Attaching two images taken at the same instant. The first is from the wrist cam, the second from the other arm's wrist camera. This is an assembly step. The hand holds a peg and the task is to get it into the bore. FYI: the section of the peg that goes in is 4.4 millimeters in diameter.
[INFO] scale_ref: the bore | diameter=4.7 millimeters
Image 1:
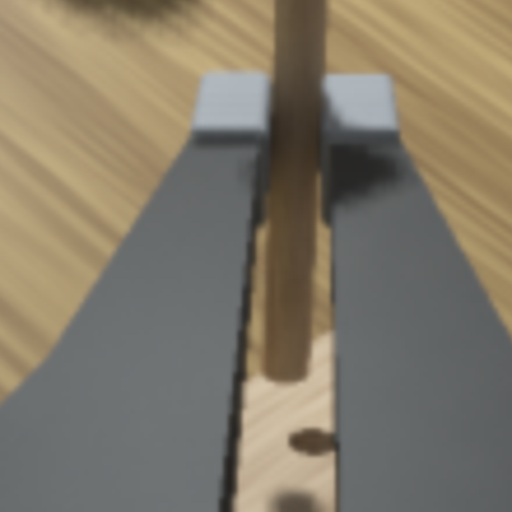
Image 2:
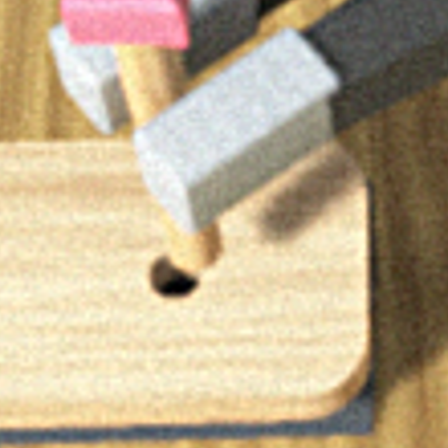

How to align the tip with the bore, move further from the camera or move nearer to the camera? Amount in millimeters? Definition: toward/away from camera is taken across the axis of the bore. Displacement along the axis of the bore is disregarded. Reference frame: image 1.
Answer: Further, 1.4 mm
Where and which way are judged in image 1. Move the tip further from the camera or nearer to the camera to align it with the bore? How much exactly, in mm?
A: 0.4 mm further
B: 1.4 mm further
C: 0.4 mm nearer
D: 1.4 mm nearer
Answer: B
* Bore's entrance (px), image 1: (313, 441)
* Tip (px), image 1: (285, 371)
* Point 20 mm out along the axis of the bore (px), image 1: (323, 243)
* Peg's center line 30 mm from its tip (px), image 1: (299, 54)
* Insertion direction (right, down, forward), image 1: [-0.05, 0.95, 0.31]
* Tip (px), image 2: (196, 247)
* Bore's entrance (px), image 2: (174, 275)
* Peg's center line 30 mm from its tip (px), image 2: (148, 56)
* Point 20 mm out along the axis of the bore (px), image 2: (143, 161)
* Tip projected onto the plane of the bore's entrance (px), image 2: (207, 289)
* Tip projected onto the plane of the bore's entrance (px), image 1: (282, 448)
